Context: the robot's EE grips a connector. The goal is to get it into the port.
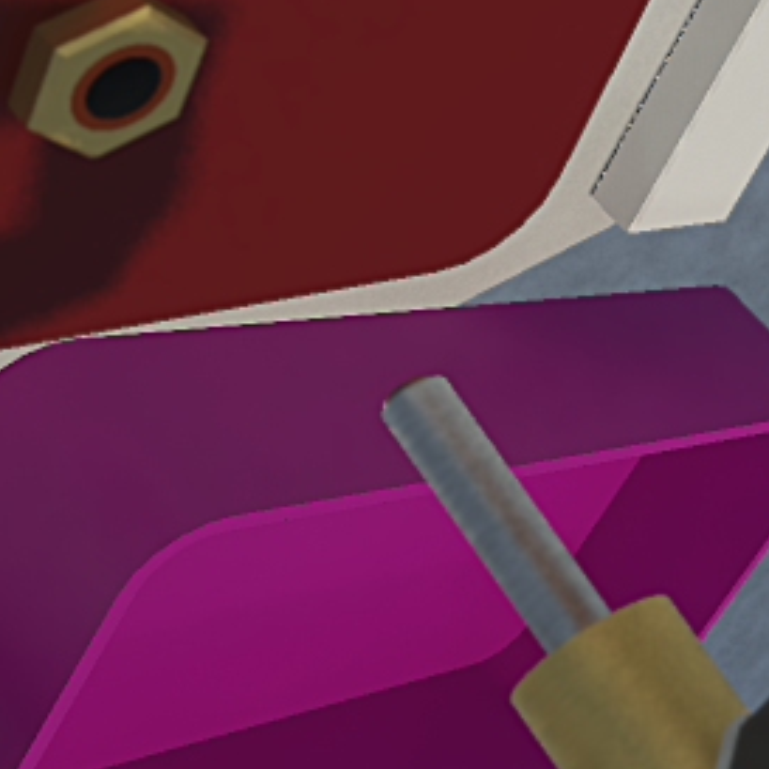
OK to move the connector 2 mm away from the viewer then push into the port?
No. That move goes the wrong way. Tilt the connector's rear end 7° to the right and 7° toward the viewer, pivoting on its tip. Move the connector 2 mm toward the viewer. Then push it straight in.
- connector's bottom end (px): x=408, y=390
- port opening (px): x=123, y=87
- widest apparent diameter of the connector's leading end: 52 px
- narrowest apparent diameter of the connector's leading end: 18 px
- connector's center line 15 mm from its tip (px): x=560, y=606
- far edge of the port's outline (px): x=141, y=107
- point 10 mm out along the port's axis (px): x=229, y=203
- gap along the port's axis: 25 mm
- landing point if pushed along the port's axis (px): x=144, y=102
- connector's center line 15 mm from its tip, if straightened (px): x=579, y=577
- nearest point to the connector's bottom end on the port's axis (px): x=390, y=379
